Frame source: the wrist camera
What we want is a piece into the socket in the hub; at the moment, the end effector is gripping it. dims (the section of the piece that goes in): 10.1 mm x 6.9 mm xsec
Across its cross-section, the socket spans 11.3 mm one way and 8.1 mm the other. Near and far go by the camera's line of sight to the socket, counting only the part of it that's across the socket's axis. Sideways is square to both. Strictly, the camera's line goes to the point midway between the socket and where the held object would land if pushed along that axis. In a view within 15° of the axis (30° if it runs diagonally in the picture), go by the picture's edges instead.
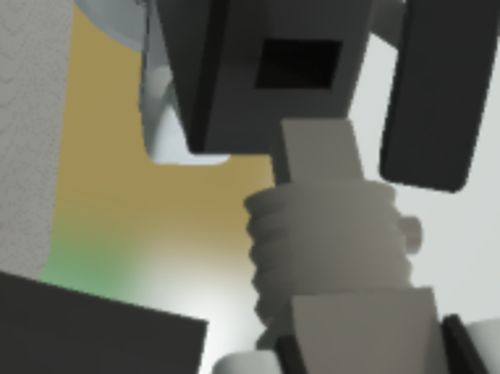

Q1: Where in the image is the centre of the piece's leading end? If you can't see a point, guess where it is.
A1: (309, 132)

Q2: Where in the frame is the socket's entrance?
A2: (298, 66)

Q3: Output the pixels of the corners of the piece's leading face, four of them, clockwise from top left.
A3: (282, 119), (348, 118), (334, 144), (270, 145)

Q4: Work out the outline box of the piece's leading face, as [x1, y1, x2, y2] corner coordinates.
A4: [270, 118, 348, 145]

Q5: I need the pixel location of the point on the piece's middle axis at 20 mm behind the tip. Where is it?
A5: (333, 267)

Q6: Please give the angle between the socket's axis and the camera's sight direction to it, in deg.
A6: 36.7

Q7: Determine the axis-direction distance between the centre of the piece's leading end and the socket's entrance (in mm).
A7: 7.2

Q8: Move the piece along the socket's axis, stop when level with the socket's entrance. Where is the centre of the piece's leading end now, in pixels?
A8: (296, 102)

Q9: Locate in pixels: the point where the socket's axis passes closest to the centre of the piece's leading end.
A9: (311, 95)

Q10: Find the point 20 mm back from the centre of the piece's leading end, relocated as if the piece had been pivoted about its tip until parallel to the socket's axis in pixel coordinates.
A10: (350, 235)

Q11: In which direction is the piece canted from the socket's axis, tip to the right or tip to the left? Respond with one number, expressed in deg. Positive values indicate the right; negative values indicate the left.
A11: 10.1

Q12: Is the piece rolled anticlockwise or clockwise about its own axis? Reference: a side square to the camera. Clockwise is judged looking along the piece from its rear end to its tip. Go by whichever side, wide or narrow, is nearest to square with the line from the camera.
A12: clockwise

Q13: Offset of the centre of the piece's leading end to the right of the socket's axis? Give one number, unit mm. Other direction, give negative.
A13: -2.3

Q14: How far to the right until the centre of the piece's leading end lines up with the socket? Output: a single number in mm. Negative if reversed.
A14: 2.3

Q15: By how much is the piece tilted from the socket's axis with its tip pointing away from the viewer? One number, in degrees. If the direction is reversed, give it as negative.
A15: -16.7

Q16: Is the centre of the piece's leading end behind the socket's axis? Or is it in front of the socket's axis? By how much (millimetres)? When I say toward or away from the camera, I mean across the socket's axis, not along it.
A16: 5.8 mm behind

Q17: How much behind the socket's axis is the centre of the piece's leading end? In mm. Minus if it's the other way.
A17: 5.8
